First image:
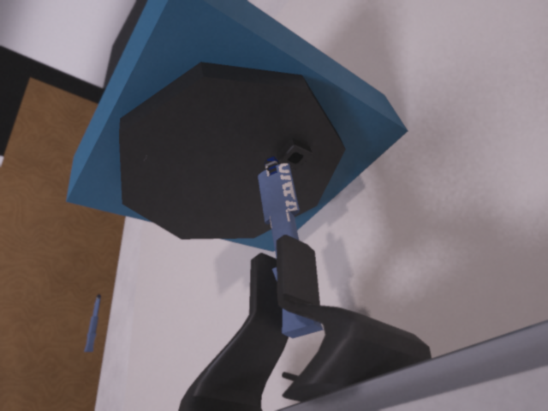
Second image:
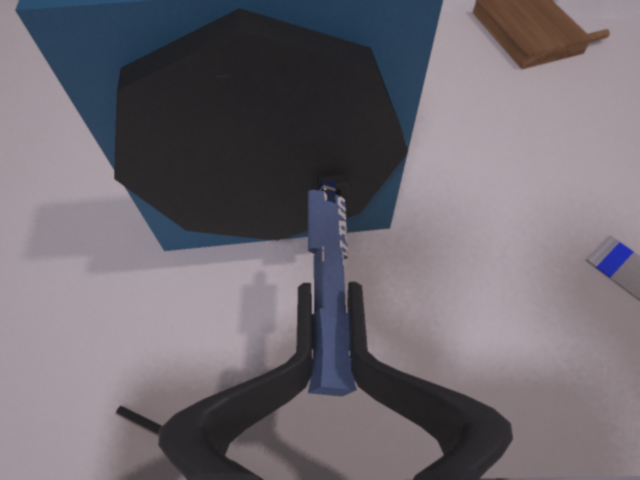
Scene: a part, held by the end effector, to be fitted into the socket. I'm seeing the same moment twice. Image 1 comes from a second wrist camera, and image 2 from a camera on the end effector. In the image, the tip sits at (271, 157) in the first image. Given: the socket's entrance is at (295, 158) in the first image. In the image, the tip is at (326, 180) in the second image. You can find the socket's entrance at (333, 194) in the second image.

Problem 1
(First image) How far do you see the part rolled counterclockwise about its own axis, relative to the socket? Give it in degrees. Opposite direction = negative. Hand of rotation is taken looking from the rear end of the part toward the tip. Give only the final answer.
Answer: -26
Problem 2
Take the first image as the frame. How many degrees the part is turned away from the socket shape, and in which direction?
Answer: 26° clockwise
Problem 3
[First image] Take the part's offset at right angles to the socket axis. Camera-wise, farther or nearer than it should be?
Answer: Nearer
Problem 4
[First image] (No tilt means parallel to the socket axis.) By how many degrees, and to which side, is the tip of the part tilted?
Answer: 5° to the right
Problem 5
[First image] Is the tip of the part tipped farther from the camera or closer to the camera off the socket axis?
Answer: closer
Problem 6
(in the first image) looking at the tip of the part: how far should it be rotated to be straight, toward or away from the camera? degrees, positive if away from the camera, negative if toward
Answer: +3°
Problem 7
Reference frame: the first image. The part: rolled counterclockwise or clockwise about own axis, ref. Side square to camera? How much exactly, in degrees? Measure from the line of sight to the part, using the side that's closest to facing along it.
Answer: Hard to tell from this view: probably between 6° counterclockwise and 35° counterclockwise. I'd look again from closer, or from another side.
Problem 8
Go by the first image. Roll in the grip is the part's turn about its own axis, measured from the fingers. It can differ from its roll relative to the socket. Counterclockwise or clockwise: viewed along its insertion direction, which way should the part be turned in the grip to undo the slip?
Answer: It should be turned counterclockwise in the grip.
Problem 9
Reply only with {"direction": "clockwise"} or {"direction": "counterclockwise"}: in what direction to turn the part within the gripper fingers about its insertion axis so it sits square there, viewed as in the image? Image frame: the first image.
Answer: {"direction": "counterclockwise"}
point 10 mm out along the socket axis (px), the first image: (302, 179)
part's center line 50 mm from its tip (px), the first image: (297, 301)
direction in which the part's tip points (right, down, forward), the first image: [-0.14, -0.81, 0.57]
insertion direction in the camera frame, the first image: [-0.20, -0.76, 0.62]
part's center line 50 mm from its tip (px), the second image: (331, 355)
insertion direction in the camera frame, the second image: [-0.11, -0.85, 0.51]
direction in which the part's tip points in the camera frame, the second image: [-0.01, -0.86, 0.52]
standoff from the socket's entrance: 2.0 mm
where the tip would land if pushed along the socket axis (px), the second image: (325, 175)
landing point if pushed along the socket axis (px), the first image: (270, 153)
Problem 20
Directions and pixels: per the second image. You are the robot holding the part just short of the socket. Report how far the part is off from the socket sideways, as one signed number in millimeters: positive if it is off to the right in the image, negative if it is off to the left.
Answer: -1.5 mm
